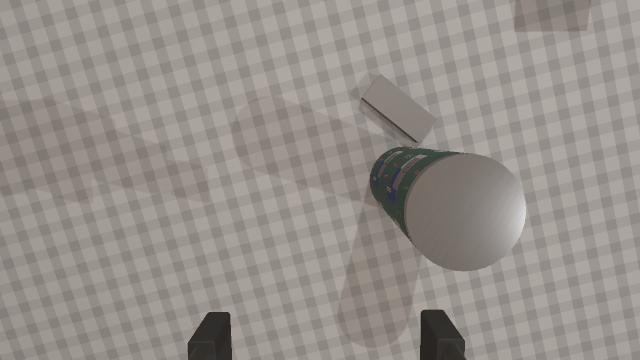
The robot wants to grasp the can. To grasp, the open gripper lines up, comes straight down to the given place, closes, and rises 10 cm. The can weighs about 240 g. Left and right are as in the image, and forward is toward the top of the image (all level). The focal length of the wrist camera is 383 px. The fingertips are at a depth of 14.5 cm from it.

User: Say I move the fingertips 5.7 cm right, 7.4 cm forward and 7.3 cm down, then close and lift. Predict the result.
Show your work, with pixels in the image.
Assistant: Open fingertips: (363, 141) and (494, 139)
Their height above the table: 9.1 cm
Way in: clear.
The fingers overlap it by 4.3 cm from their tips.
They meet a corner or a slope.
That's too steep for friction to hold.
Answer: It slips out as the fingers close.
